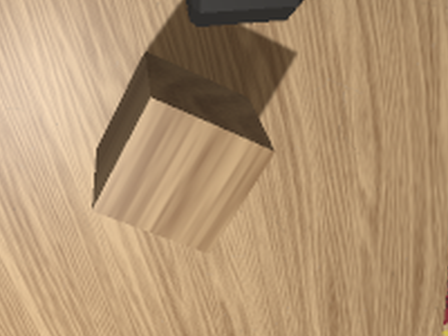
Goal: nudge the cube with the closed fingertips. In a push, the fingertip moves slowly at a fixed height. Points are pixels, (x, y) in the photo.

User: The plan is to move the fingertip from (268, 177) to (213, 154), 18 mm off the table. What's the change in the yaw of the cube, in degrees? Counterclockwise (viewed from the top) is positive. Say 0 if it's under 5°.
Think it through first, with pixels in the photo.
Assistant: In the photo, it goes mostly left.
The center of mass is at (176, 150). Projected to the push's height, it's at (174, 139).
The push's line passes through the center of mass.
Pushing left, through the center of mass, slides it with almost no turn.
Answer: 0
